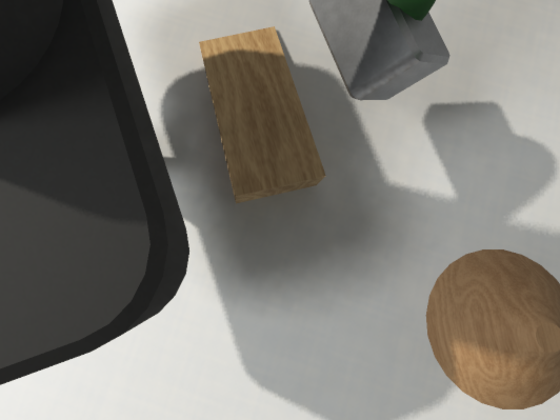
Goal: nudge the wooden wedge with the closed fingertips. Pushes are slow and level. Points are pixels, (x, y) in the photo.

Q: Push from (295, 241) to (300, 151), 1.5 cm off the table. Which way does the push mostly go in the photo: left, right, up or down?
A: up

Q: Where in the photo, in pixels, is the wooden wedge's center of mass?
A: (261, 127)

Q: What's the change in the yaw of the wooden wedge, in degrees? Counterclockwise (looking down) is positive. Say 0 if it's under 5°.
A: 14
